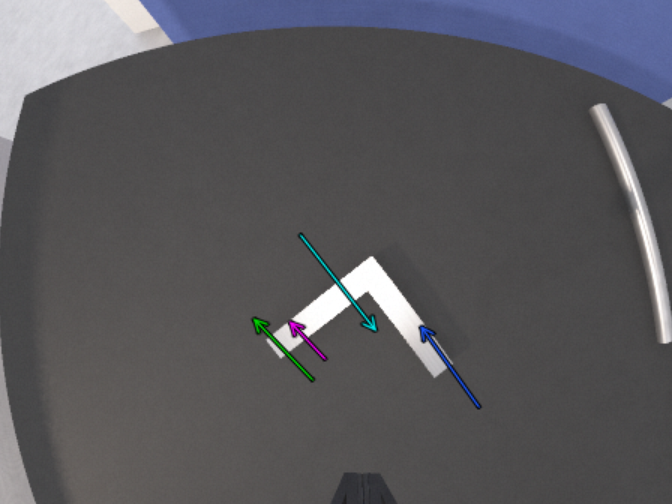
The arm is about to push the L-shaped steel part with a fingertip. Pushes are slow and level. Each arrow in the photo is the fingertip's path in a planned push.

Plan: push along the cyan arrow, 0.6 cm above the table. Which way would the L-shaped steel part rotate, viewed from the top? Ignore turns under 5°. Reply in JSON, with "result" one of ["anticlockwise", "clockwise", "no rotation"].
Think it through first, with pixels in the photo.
The push goes from (300, 235) to (375, 329).
In the photo, it goes mostly down.
The center of mass is at (364, 316).
The push's line passes through the center of mass.
Pushing down, through the center of mass, slides it with almost no turn.
Answer: {"result": "no rotation"}
